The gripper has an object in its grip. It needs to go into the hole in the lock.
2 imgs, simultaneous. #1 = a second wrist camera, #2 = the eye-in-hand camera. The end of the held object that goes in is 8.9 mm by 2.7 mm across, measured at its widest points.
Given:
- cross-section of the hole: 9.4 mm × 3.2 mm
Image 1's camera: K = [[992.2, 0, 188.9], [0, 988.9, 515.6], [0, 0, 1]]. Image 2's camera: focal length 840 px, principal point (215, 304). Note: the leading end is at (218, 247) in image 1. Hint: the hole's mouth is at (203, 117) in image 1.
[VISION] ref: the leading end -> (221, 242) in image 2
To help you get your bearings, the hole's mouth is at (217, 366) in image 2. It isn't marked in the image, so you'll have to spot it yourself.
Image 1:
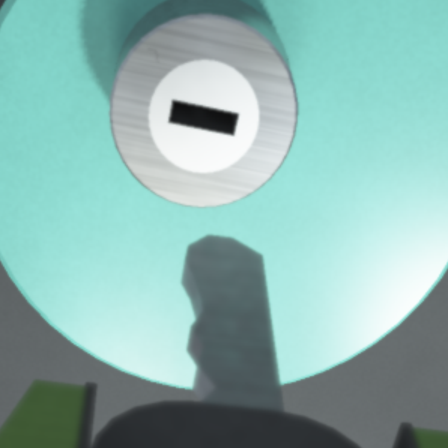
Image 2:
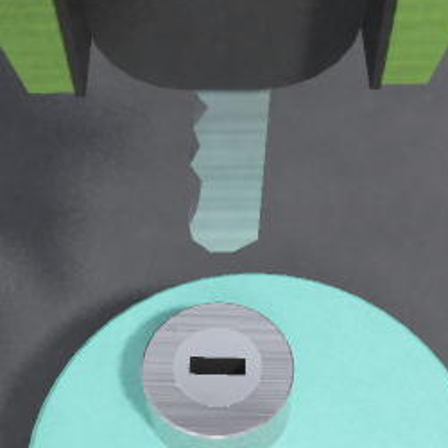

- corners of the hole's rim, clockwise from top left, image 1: (172, 98), (240, 112), (234, 136), (167, 122)
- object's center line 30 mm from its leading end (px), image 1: (230, 419)
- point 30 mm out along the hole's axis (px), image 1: (206, 204)
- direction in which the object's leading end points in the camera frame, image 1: [-0.02, -0.69, 0.72]
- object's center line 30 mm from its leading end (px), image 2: (223, 78)
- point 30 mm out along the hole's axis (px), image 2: (212, 263)
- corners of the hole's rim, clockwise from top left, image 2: (190, 356), (245, 358), (245, 375), (188, 374)
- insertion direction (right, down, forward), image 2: [0.03, 0.53, 0.85]
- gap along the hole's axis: 37.0 mm
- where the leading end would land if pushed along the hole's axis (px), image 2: (226, 374)
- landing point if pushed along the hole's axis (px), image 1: (212, 131)
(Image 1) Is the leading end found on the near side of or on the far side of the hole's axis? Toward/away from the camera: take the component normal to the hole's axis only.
far side
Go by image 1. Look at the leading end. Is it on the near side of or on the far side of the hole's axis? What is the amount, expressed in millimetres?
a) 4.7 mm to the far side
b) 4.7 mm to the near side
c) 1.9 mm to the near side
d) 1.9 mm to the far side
d
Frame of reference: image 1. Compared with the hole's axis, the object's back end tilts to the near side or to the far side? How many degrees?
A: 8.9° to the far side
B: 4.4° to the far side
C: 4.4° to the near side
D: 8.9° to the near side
B
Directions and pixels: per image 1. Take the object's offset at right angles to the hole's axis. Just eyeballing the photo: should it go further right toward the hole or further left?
It should go further left.
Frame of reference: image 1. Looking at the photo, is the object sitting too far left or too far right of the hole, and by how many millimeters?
Too far right, 1.1 mm
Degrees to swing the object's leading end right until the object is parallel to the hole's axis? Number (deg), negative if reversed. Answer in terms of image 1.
+0.6
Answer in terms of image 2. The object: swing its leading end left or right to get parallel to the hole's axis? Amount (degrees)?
right, 1.4°
